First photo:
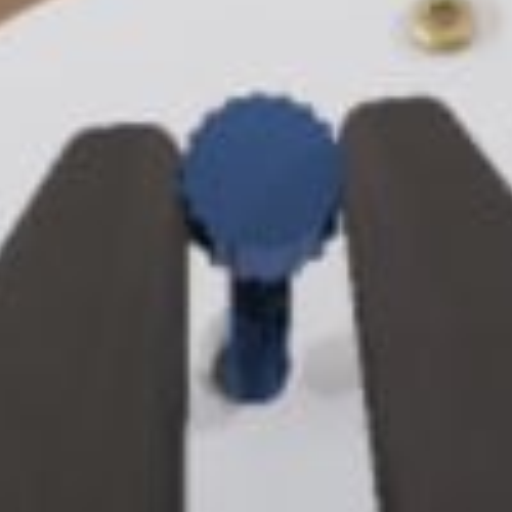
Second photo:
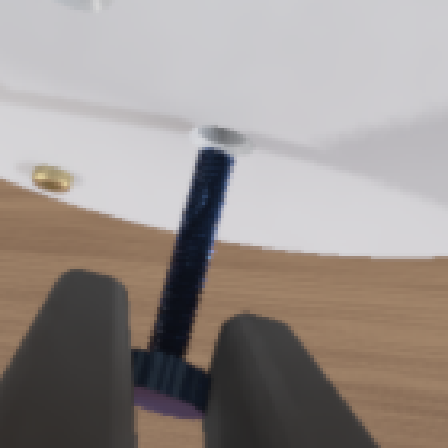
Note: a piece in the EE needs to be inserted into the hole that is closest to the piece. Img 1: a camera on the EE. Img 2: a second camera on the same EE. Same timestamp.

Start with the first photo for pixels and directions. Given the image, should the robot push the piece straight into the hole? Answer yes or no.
No. Tilt the piece's tail end 3.7° left, pivoting on its tip. Move the piece 2.3 mm to the far side. Then guide it straight in.
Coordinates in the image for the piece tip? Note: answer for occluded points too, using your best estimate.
x=258, y=373
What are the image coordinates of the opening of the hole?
x=249, y=355
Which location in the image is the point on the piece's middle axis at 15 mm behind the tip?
x=261, y=249
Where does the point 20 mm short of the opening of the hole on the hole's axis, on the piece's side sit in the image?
x=232, y=201
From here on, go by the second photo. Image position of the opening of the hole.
x=221, y=141
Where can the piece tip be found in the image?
x=217, y=155
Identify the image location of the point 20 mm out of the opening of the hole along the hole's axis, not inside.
x=185, y=341
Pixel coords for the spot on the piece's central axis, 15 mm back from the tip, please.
x=179, y=304
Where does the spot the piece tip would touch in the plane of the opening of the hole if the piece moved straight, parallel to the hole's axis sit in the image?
x=221, y=132
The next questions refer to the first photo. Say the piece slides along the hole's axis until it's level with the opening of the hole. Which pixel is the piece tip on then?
x=260, y=390
